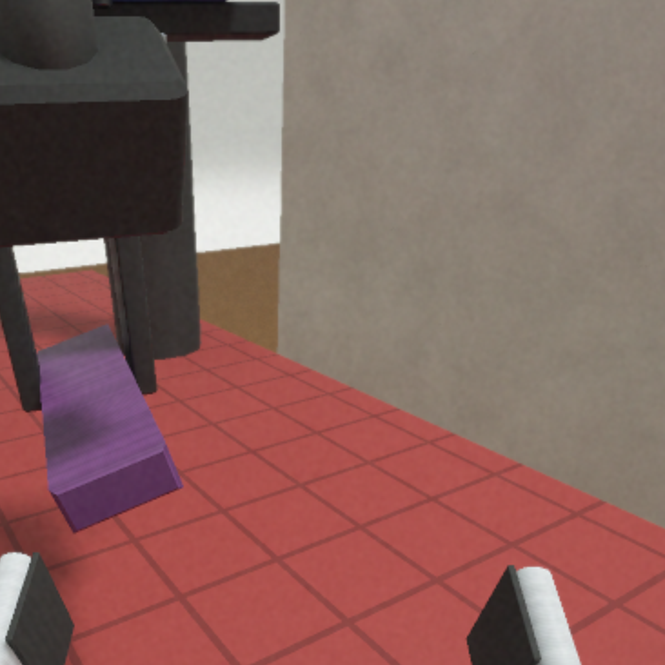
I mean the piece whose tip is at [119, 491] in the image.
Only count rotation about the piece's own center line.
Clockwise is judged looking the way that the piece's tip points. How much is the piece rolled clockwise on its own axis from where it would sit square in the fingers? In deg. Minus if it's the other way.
14.3
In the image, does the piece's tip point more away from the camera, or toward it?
Toward
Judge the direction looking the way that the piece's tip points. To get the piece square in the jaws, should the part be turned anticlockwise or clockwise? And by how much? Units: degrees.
14.3 deg anticlockwise
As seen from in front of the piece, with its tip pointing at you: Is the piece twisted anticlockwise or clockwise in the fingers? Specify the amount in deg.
14.3 deg anticlockwise
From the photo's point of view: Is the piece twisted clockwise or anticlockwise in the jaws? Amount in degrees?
14.3 deg anticlockwise
